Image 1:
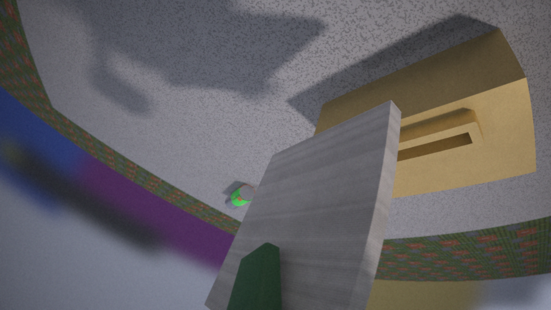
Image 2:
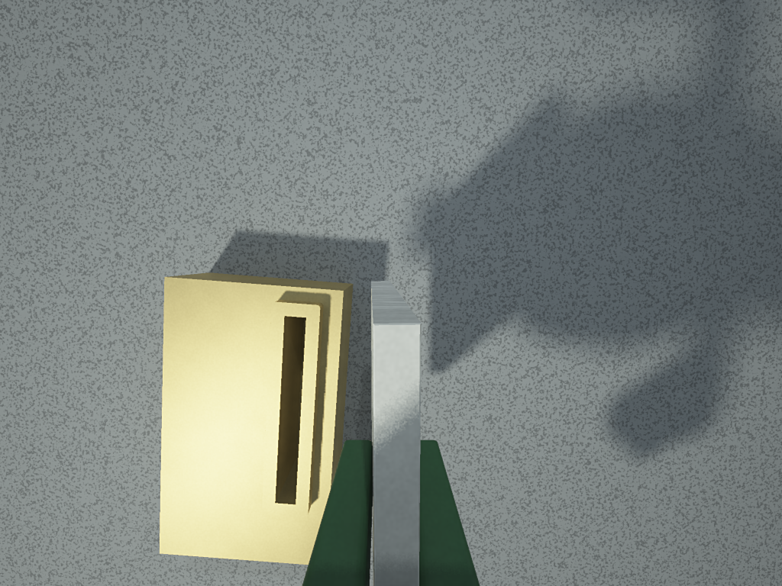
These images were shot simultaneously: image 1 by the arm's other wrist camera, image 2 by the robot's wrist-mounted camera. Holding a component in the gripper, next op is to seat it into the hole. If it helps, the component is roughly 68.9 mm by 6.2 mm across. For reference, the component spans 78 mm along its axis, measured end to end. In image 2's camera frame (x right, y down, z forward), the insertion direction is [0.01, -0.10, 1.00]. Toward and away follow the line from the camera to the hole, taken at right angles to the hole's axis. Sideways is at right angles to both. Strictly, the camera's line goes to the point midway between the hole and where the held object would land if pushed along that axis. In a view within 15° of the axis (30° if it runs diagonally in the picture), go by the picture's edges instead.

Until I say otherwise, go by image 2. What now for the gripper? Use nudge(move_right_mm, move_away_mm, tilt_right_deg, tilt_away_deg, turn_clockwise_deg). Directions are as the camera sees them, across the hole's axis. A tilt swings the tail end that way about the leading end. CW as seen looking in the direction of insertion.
nudge(-25.1, 25.3, -3, 1, 4)
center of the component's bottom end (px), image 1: [324, 137]
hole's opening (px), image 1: [397, 156]
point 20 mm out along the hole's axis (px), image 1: [393, 196]
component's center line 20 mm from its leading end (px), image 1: [310, 178]
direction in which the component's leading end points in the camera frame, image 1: [0.36, -0.79, 0.50]
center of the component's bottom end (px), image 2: [380, 382]
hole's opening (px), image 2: [290, 412]
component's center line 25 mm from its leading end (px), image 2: [383, 412]
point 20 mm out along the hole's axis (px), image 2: [272, 439]
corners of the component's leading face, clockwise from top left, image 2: [370, 280], [389, 280], [389, 477], [372, 478]
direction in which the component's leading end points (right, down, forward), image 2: [-0.06, -0.10, 0.99]
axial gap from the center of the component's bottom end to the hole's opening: 6.7 mm
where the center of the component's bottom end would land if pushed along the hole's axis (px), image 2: [381, 375]
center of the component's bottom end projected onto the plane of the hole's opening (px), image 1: [328, 124]
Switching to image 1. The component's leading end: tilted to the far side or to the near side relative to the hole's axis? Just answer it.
far side
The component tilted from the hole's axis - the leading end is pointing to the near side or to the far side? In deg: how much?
far side, 3 degrees
